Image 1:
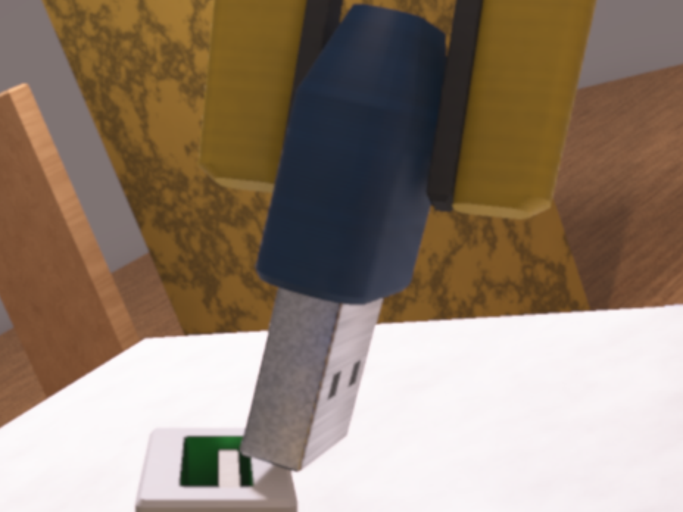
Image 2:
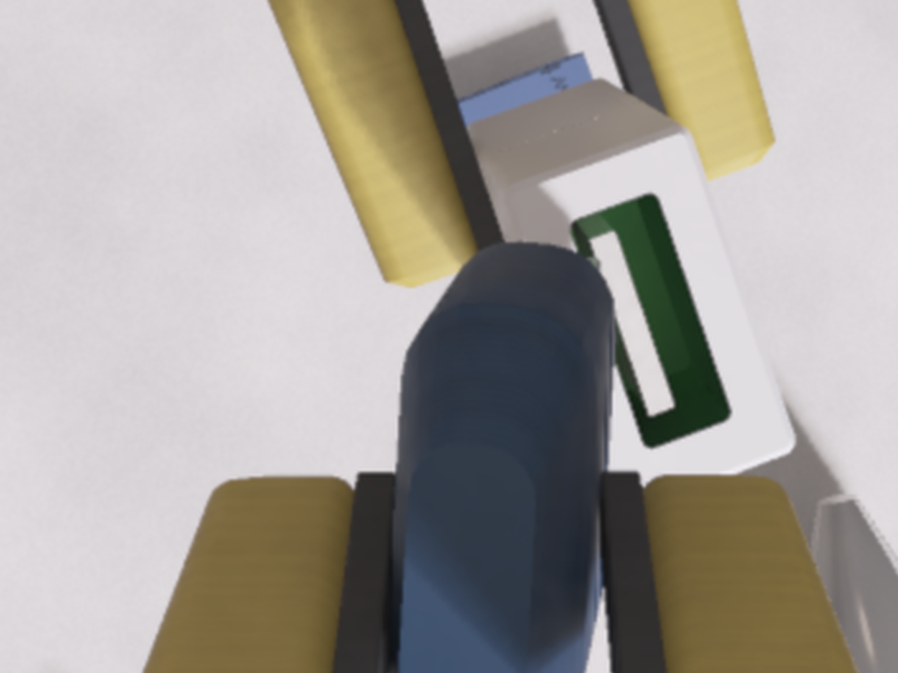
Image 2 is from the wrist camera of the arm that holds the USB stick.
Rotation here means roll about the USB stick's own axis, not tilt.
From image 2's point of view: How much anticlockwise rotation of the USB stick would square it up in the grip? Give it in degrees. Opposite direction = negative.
+3.4
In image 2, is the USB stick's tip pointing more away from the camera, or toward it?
away
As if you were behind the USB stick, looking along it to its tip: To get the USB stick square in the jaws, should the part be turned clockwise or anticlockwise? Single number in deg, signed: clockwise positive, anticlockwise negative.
-3.4
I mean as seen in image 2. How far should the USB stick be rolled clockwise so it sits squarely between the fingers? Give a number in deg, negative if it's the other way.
-3.4
